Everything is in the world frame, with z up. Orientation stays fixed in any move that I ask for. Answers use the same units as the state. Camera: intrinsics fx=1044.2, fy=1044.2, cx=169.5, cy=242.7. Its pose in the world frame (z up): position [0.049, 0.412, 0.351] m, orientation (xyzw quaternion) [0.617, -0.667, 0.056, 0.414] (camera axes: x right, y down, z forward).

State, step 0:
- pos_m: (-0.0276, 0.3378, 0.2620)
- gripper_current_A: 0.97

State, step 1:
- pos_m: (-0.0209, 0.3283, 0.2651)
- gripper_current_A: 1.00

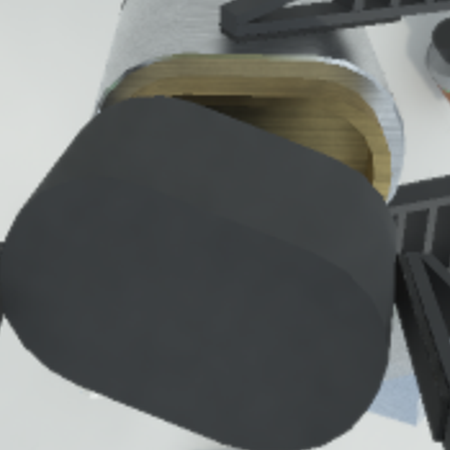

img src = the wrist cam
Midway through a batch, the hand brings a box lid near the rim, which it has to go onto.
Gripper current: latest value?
1.00 A

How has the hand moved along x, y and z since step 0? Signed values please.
(0.0067, -0.0095, 0.0031)

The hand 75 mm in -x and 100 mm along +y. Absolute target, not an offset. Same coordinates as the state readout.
(-0.0959, 0.4283, 0.2651)
